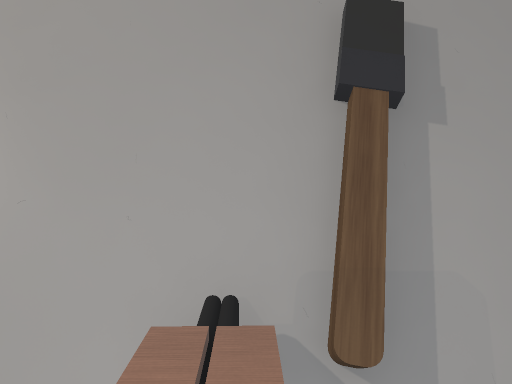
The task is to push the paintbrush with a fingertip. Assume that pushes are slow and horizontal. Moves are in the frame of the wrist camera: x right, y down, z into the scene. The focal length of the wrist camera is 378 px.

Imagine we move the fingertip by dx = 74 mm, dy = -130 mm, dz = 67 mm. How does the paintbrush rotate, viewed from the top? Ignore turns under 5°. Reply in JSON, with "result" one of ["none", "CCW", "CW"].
{"result": "CW"}

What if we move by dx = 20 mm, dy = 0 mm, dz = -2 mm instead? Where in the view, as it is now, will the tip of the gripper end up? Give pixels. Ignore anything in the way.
[273, 323]
